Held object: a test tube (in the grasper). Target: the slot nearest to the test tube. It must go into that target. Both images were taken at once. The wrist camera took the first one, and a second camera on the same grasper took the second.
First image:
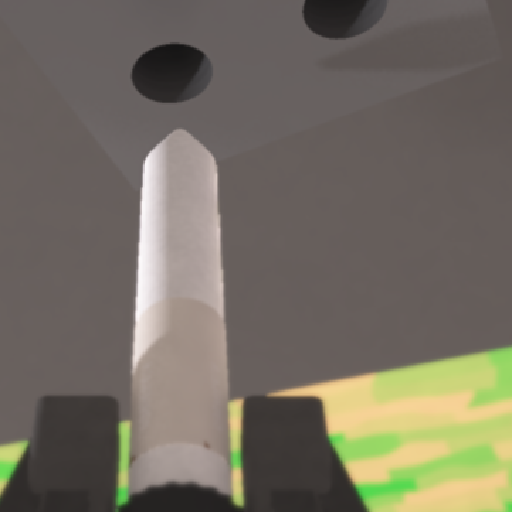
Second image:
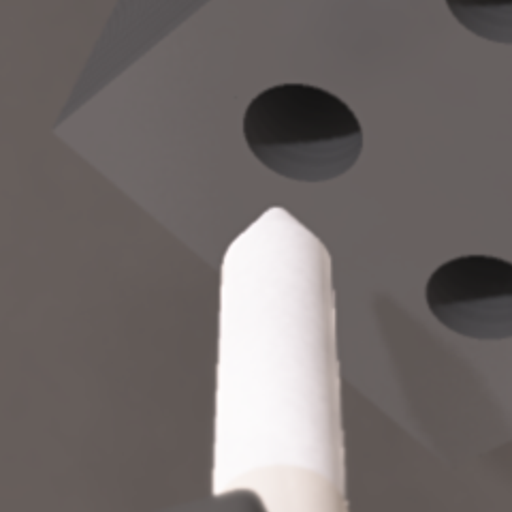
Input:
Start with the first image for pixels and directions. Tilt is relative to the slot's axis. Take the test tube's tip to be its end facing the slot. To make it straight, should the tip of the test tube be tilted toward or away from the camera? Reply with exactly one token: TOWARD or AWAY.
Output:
TOWARD

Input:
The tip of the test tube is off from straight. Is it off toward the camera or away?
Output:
away

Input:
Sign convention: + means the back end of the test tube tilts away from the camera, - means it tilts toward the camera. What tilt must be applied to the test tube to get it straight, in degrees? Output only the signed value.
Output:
+15

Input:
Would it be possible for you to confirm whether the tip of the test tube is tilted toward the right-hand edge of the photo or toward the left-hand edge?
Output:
It is tilted toward the right-hand edge.
